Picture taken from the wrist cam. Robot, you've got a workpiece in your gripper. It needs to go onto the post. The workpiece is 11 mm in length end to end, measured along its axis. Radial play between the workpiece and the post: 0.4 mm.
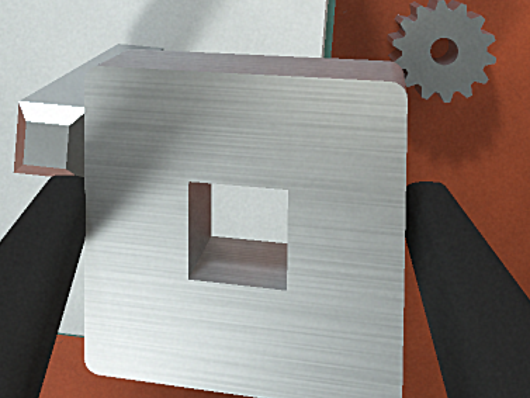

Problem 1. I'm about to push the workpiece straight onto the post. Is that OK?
Not yet. Swing the workpiece's back end 6.6 degrees right, pivoting on its leading end. Twist it 3.7 degrees clockwise, as seen from its back end. Move the workpiece 28.7 mm left and 3.3 mm toward the top of the picture. Then slide it straight on.
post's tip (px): (46, 144)
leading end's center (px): (254, 196)
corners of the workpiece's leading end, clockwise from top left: (119, 47), (404, 61), (399, 355), (119, 319)
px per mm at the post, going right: 7.2
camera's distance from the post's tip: 10.3 cm
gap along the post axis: 7.9 mm
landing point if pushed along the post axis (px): (258, 174)
